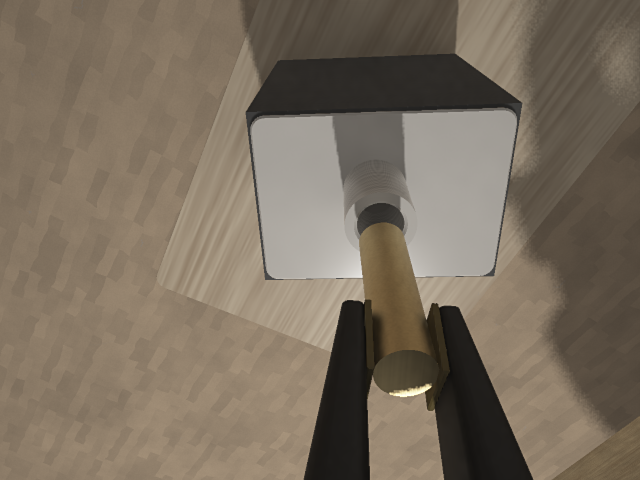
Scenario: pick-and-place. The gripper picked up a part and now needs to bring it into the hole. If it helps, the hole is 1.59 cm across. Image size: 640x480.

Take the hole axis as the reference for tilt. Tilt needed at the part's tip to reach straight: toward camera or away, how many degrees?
Away, 2°
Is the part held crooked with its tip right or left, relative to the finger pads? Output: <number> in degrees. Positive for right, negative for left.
-1
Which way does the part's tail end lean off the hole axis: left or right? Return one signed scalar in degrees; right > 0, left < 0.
1
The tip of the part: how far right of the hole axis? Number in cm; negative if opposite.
-0.1
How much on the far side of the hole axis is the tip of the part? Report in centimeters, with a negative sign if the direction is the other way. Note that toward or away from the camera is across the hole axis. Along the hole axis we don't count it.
0.2
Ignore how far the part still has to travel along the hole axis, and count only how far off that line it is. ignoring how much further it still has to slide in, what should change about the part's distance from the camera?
make it closer
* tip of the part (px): (381,242)
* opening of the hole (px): (380,225)
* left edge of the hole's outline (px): (357,229)
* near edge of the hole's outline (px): (377,204)
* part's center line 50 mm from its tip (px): (402,355)
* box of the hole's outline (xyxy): [357, 204, 404, 246]
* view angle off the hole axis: 28°
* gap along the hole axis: 0.8 cm
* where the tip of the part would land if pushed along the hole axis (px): (380,231)
